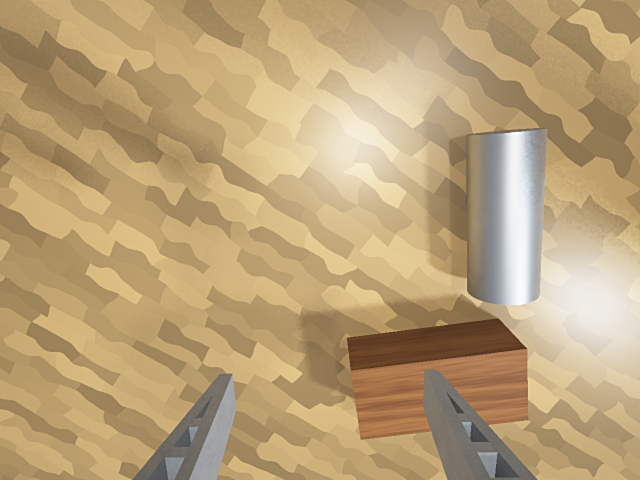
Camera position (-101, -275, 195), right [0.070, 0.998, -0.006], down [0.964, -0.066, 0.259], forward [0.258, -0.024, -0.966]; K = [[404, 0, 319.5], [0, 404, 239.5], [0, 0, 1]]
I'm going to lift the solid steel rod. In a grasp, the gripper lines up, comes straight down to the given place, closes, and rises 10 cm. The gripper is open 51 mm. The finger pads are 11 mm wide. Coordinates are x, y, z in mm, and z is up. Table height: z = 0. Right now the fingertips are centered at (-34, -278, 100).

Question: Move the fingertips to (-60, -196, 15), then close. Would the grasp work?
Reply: Yes.

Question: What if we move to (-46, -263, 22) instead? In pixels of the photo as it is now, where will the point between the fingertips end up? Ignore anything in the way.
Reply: (356, 255)

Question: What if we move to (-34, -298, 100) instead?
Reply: (254, 394)

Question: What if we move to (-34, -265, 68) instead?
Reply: (364, 331)

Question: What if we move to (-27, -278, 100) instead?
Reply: (330, 410)

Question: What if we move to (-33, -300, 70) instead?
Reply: (264, 341)

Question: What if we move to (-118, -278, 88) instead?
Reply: (306, 62)

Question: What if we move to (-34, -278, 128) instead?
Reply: (330, 475)
